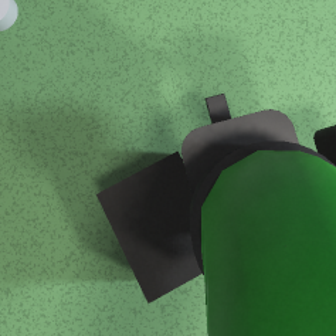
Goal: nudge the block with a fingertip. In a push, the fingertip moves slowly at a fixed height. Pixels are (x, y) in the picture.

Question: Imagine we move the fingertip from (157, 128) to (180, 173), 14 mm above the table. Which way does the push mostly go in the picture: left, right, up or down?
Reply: down

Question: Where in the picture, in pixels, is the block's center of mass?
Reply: (165, 220)

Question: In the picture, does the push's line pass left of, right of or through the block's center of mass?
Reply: Right of it

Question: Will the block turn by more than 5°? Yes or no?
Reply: Yes
